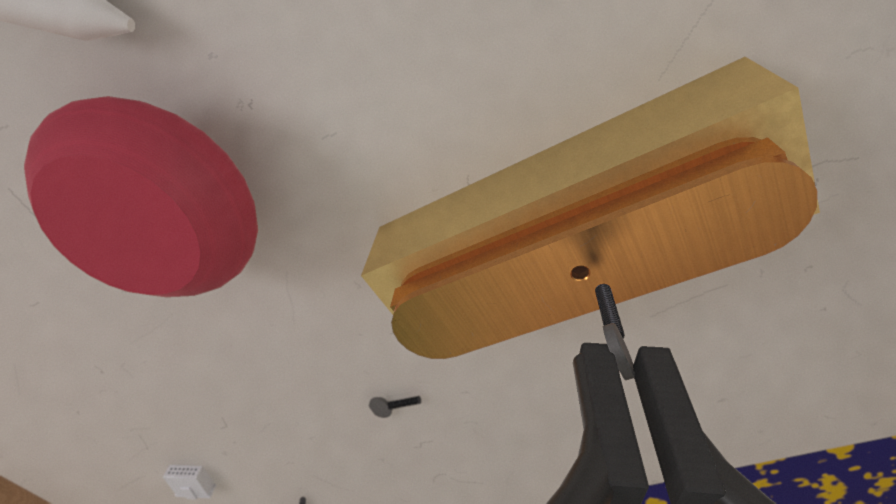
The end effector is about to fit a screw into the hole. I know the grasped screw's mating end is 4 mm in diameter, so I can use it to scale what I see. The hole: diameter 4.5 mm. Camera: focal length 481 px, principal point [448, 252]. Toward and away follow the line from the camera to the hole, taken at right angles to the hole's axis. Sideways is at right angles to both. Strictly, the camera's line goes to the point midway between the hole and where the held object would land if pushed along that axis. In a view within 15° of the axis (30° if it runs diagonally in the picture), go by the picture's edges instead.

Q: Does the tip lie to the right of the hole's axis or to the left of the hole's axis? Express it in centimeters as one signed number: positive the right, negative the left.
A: +0.43

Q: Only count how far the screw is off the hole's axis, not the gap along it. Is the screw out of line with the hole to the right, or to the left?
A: right

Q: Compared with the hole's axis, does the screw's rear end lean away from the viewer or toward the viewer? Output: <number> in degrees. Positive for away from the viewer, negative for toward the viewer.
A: 0

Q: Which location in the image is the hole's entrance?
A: [580, 273]

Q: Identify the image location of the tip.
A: [602, 289]

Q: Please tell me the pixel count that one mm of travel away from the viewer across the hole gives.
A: 3.0

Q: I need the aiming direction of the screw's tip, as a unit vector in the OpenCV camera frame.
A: [0.09, -0.57, 0.81]

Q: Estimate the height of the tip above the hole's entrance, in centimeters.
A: 0.63 cm

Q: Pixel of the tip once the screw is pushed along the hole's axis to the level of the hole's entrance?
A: [598, 273]

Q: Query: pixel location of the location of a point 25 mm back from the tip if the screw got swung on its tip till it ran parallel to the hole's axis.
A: [624, 367]

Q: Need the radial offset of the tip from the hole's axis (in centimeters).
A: 0.46 cm
